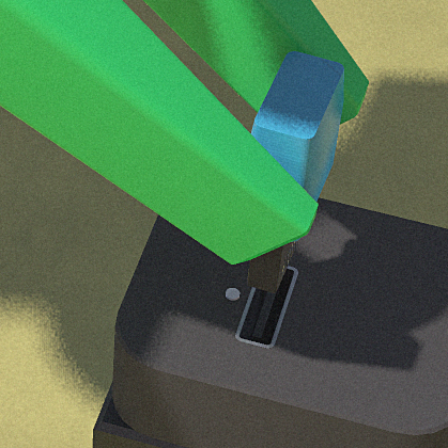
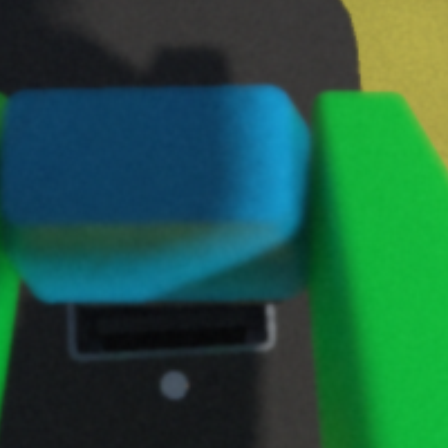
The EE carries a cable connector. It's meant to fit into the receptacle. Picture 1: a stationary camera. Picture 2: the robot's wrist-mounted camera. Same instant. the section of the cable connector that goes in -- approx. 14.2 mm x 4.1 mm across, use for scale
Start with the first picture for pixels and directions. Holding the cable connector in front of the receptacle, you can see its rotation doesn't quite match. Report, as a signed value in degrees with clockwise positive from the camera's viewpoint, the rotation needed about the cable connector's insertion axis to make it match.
-3 degrees
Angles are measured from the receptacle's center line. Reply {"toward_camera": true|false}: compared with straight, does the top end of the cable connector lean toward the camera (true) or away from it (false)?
{"toward_camera": false}
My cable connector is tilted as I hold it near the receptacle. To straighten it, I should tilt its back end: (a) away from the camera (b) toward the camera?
b
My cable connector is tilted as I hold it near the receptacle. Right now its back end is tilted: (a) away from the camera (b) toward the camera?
a
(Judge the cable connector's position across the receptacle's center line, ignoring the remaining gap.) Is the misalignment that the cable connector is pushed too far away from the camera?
No
